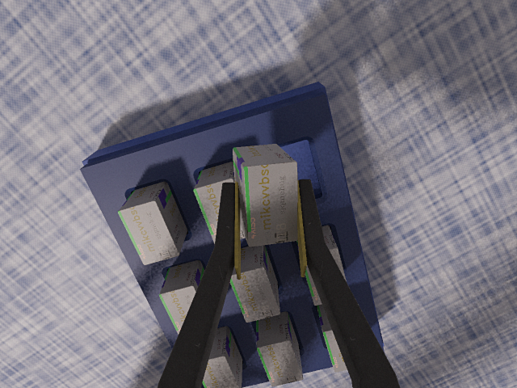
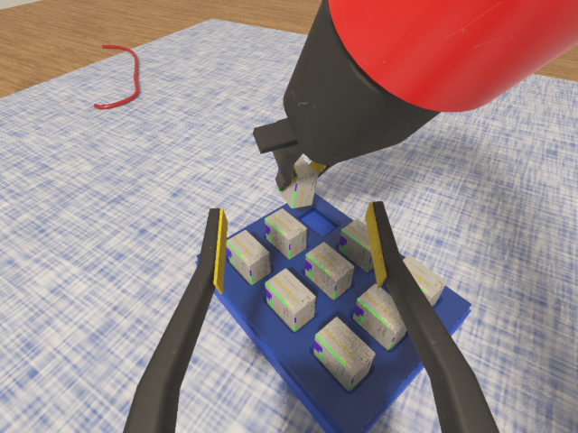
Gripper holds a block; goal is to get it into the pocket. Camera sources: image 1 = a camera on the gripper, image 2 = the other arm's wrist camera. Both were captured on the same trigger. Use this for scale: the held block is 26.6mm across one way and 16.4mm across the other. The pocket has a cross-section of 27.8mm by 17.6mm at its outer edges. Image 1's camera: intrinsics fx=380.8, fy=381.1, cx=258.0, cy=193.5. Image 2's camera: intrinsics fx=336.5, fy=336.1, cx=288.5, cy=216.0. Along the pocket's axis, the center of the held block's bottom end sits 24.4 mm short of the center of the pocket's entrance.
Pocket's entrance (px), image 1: [296, 176]
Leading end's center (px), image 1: [256, 181]
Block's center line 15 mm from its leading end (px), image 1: [265, 194]
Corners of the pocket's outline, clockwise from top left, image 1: [268, 152], [308, 140], [323, 198], [285, 209]
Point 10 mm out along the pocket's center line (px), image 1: [299, 184]
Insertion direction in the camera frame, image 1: [-0.01, -0.39, 0.92]
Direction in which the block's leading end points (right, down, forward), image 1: [-0.19, -0.34, 0.92]
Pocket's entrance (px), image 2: [318, 219]
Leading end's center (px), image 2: [293, 196]
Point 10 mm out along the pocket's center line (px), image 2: [318, 210]
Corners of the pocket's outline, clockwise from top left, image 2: [297, 215], [314, 205], [339, 223], [322, 235]
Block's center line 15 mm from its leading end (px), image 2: [296, 178]
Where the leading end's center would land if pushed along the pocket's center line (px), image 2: [293, 220]
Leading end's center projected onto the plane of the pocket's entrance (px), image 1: [256, 160]

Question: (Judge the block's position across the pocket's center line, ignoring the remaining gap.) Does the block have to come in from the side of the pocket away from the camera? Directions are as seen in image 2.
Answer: No

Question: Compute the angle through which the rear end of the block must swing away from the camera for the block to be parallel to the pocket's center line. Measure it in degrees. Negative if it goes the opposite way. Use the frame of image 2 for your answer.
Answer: -7.3

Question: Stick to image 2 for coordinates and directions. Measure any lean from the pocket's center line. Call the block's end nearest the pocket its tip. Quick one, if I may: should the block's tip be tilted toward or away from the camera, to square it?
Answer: Away

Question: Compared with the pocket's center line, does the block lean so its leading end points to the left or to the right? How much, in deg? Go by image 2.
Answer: 8.3° left

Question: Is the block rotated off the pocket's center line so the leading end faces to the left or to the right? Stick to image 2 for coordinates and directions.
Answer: Left

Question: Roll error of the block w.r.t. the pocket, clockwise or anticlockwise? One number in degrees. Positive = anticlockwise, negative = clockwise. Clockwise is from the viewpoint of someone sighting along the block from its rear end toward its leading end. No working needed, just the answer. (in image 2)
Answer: -14.5

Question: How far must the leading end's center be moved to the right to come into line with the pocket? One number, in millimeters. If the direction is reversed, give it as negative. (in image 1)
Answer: 16.0

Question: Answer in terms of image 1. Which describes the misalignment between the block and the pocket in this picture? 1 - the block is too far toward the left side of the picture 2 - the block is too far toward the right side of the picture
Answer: 1
